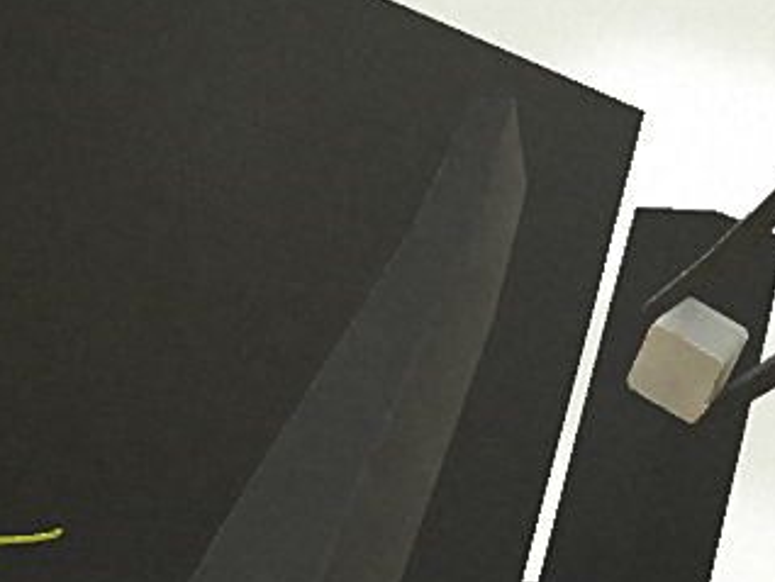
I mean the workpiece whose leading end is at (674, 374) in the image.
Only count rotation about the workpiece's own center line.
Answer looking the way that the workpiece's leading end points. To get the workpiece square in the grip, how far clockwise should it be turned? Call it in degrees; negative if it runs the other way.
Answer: -28.0
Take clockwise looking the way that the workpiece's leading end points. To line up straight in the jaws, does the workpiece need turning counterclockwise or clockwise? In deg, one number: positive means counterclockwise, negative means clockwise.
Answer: 28.0
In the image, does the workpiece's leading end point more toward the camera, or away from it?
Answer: toward
